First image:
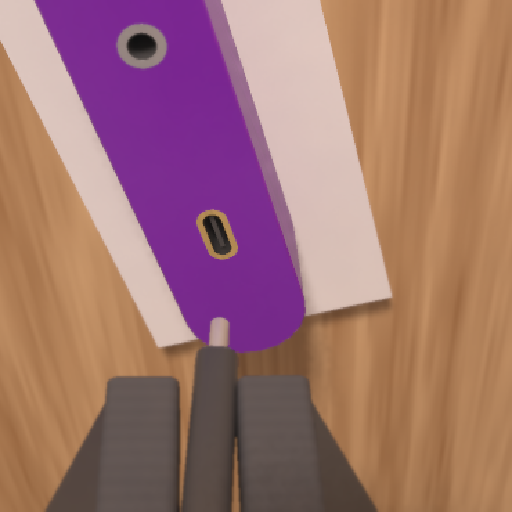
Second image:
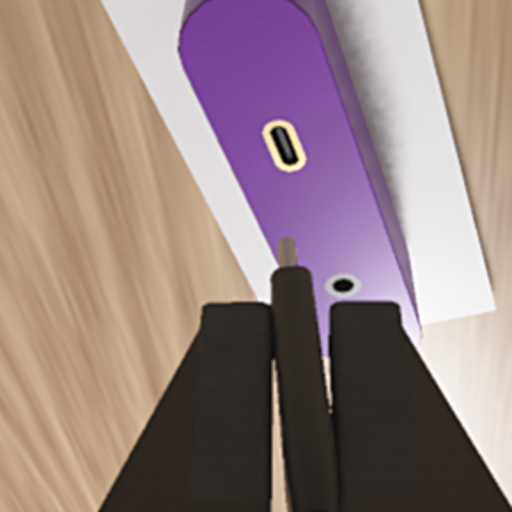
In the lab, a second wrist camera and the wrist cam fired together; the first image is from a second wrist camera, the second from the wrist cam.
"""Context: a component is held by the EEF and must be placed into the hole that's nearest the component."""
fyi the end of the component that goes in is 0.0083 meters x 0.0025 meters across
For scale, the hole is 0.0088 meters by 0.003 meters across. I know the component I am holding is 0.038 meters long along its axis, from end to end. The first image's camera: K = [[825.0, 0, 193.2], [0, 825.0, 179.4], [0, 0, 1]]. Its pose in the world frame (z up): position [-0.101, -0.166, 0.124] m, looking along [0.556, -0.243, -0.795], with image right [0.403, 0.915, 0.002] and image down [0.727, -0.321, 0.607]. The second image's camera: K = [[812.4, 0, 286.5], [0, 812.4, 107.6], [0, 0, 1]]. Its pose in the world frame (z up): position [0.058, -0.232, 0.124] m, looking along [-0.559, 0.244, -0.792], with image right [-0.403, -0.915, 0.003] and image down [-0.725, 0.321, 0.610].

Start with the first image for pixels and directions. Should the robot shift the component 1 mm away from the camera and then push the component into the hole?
No. Swing the component's back end 4° right, pivoting on its tip. Turn it 17° counterclockwise, as seen from its back end. Then make that move, and push it straight in.
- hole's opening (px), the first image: x=217, y=235
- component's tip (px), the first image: x=219, y=337
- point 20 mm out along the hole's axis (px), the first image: x=220, y=328
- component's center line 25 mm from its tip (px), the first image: x=208, y=501
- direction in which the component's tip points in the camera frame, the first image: [0.08, -0.60, 0.80]
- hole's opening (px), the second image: x=284, y=146
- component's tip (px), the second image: x=286, y=256
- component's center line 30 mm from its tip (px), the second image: x=308, y=462
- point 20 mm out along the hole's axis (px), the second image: x=284, y=237
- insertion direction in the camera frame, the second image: [0.00, -0.61, 0.79]
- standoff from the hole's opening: 22 mm
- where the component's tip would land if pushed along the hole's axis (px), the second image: x=286, y=150
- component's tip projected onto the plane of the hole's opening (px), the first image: x=216, y=230
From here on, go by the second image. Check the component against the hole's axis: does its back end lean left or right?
right
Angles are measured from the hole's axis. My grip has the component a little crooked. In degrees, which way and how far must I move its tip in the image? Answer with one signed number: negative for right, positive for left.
-5°
